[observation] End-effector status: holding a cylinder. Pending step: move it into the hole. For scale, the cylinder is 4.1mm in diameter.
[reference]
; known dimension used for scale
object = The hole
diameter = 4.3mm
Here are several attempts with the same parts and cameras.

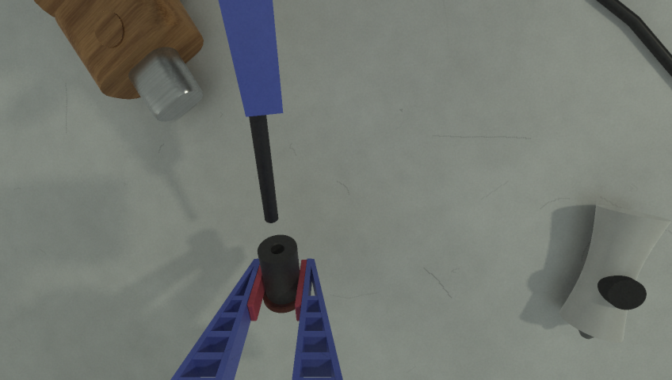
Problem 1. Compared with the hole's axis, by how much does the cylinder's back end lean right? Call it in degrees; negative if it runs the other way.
1

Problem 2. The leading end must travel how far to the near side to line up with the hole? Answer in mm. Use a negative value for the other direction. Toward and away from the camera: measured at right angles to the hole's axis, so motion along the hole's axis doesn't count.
1.3

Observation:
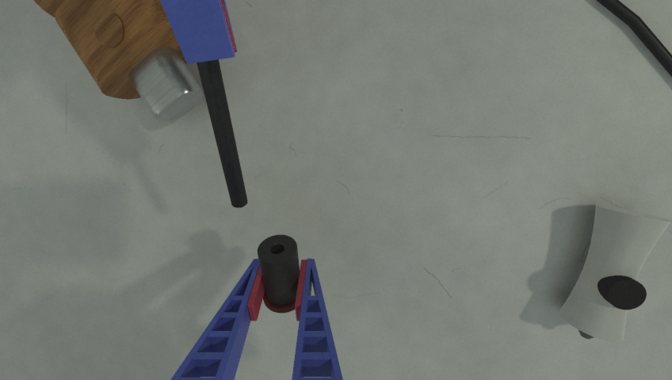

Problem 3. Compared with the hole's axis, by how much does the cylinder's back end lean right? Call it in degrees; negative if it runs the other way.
0

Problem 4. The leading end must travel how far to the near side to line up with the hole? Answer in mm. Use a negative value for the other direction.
-3.8

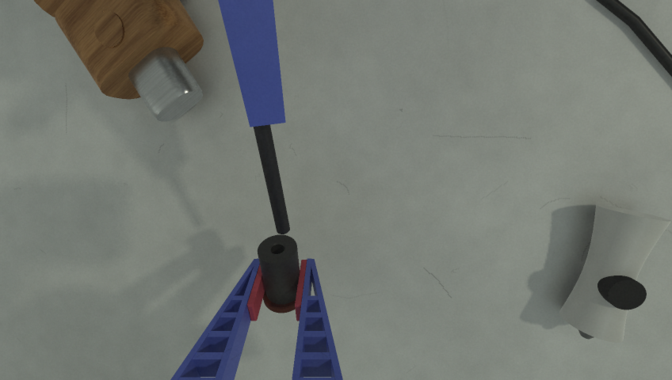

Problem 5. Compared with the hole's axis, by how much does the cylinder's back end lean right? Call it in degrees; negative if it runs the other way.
-3

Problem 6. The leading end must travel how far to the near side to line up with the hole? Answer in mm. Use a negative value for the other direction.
-1.9

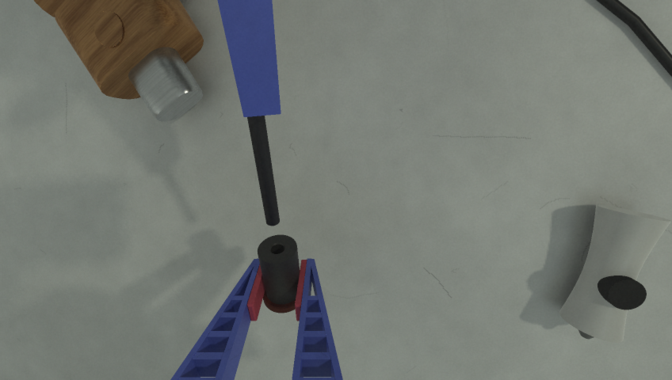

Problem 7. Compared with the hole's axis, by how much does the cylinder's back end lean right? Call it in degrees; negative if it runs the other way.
0

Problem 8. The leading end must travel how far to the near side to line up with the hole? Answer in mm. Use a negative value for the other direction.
0.0

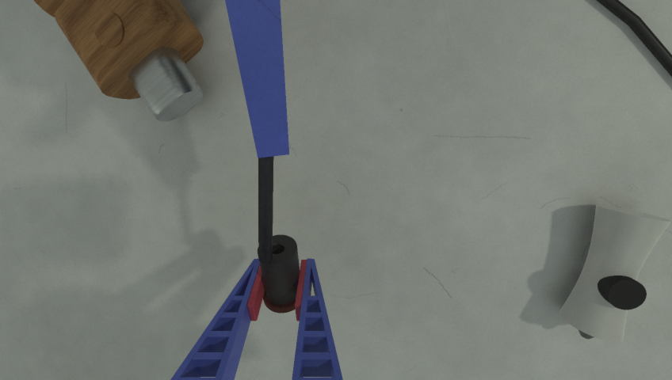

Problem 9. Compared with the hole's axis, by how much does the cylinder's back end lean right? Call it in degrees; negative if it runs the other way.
9

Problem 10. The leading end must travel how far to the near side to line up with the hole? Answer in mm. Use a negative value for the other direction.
-4.6

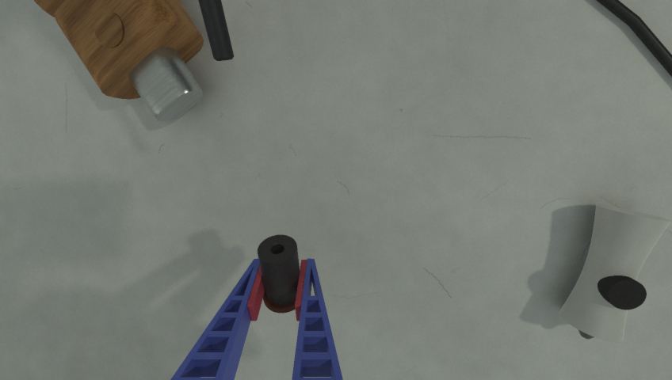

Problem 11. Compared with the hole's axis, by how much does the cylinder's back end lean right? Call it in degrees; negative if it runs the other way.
-3

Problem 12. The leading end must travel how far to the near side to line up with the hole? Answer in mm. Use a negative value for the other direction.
0.0

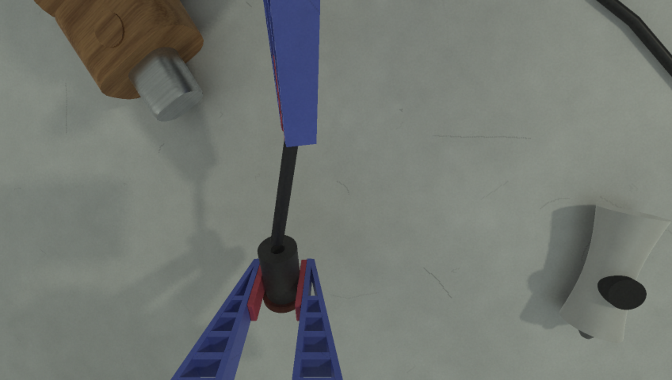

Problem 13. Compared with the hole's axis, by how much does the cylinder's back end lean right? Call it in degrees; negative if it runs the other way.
14

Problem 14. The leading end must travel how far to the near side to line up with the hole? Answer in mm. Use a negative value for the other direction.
0.1

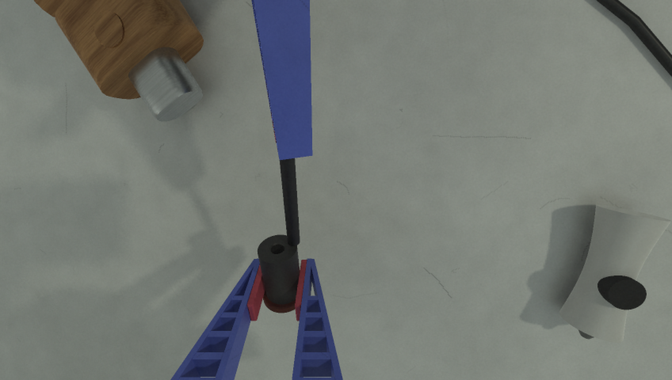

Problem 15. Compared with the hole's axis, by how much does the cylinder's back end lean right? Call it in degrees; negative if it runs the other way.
1

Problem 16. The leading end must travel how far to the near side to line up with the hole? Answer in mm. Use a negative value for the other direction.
1.0
